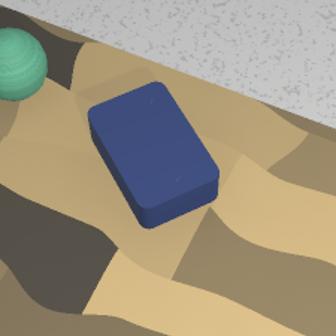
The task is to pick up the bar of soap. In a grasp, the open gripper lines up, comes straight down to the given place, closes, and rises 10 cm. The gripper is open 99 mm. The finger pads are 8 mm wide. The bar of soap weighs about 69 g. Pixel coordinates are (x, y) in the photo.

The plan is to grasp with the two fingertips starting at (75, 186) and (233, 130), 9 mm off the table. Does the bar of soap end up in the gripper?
Yes
